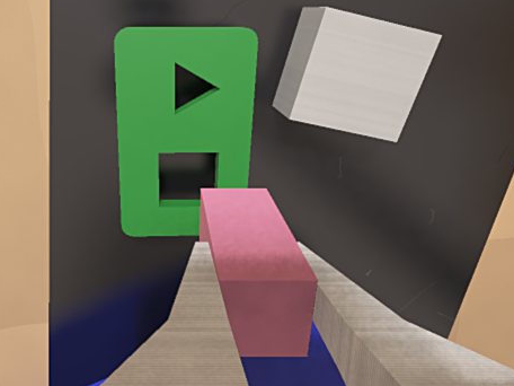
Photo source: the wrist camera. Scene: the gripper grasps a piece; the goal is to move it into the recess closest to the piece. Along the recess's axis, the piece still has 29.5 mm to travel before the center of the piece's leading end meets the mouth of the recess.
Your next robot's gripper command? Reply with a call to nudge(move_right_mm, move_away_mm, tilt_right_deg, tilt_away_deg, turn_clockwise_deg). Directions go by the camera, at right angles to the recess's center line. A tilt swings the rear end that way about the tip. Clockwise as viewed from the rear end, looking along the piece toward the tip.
nudge(-11.5, -3.6, 2, 1, 0)
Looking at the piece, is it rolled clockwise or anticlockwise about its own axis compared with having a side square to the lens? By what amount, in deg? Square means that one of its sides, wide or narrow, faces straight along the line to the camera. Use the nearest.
clockwise, 19°
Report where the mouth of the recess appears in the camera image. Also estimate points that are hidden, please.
(188, 180)
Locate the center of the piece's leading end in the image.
(231, 217)
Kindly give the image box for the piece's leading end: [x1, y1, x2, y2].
[199, 188, 266, 244]
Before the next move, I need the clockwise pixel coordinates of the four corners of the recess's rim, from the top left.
(158, 152), (219, 152), (216, 206), (158, 207)
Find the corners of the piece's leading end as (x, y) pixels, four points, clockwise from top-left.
(200, 188), (266, 188), (261, 244), (199, 244)
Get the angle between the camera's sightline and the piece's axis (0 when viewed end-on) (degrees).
31°
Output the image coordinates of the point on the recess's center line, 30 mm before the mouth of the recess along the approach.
(196, 218)
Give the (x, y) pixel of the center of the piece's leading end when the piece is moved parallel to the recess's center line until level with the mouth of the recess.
(217, 180)
